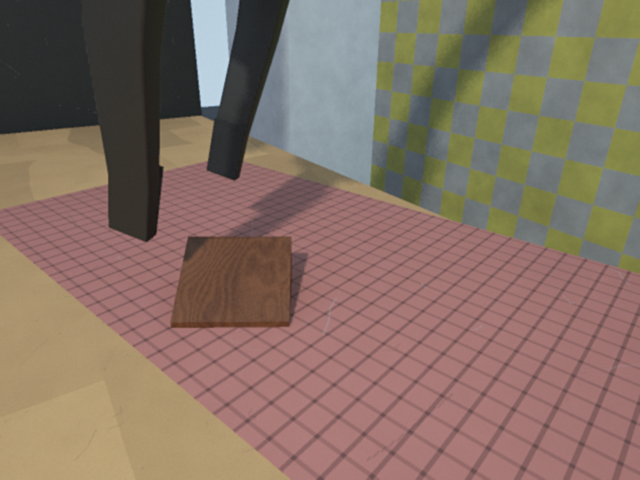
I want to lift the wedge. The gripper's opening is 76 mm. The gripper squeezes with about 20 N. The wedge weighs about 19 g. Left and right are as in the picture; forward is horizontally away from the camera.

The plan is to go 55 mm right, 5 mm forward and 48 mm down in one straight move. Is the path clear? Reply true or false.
false
